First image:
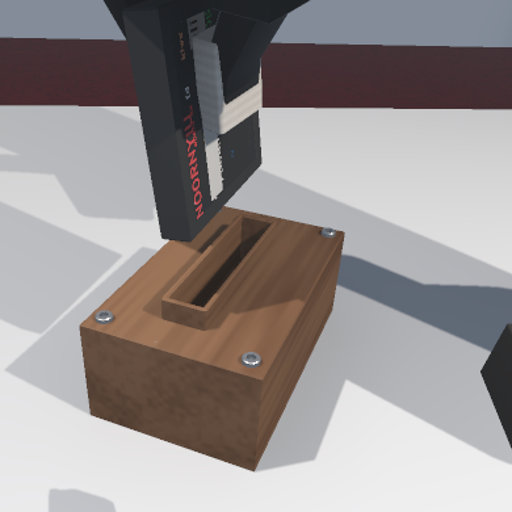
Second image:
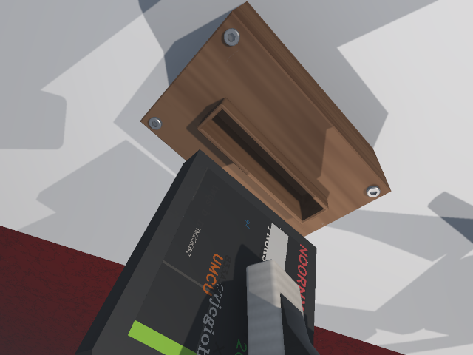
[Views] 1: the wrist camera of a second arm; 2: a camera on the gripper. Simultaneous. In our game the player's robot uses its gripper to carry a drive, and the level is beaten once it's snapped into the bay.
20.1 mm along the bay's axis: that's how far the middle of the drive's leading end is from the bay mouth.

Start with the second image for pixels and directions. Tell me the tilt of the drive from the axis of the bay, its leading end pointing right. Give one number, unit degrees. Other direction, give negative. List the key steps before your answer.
Leading end at (254, 207)
30 mm back along its center line: (236, 281)
If it were straight, that would be at (242, 275)
The difference has a component of 5.5 px left
At about 3.46 px/mm, that's 5.5 / 3.46 = 1.6 mm
Its back end leans asin(1.6 / 30) = 3° that way, so its leading end points right
Answer: 3
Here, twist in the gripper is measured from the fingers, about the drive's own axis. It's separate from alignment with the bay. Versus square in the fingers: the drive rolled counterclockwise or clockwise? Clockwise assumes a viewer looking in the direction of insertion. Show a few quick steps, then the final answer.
Across its leading end, its midline runs from (193, 156) to (305, 249)
Square in the fingers, that would run from (212, 145) to (287, 253)
So it's rolled about 17° counterclockwise
Answer: Counterclockwise
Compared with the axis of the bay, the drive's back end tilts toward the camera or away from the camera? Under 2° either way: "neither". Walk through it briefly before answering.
If it were straight, the drive would be seen about 41° from end-on
It's seen about 48° from end-on
Its back end leans 48 - 41 = 7° away from the camera, so its leading end points toward the camera
Answer: Away
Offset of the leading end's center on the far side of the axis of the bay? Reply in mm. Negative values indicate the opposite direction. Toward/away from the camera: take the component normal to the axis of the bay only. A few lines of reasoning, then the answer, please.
The second image: leading end at (254, 207), bay at (266, 171)
The first image: leading end at (217, 198), bay at (225, 255)
Let g be the gap along the axis, d the offset away from the second image's camera, and s the offset to the right in the second image
s ≈ -2.2 mm
In the second image it looks 13.5 mm out along the axis: 0.56 g + 0.83 d + 0.01 s = 13.5
In the first image it looks 18.0 mm out along the axis: 0.87 g - 0.15 d - 0.47 s = 18.0
Solving: g = 20.0 mm, d = 2.8 mm
Answer: 2.8
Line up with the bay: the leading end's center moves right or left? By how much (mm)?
Right, 2.2 mm
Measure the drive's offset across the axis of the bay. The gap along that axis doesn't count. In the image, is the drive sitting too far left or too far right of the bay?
Left
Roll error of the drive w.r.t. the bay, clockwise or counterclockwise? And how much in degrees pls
0°
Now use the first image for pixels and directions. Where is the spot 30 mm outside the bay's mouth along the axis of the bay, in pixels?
(228, 171)
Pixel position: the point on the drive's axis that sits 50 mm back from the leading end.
(198, 32)
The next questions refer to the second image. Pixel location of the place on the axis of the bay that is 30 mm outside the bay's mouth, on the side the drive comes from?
(258, 221)
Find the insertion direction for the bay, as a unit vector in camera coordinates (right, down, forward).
[0.16, -0.57, 0.81]
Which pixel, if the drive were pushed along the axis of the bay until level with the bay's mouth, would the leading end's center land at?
(260, 176)
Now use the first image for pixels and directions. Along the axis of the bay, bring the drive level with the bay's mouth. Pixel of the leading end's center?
(215, 253)
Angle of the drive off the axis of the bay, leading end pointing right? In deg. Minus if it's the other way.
8
